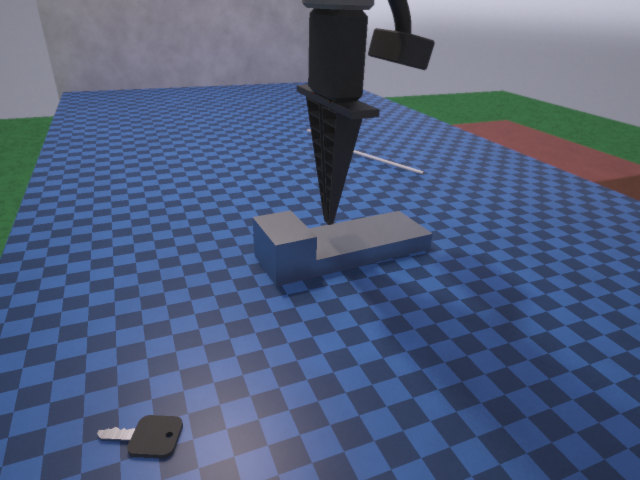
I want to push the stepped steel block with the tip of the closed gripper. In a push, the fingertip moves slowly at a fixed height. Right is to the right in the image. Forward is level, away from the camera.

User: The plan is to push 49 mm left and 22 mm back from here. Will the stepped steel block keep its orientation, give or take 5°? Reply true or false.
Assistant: true
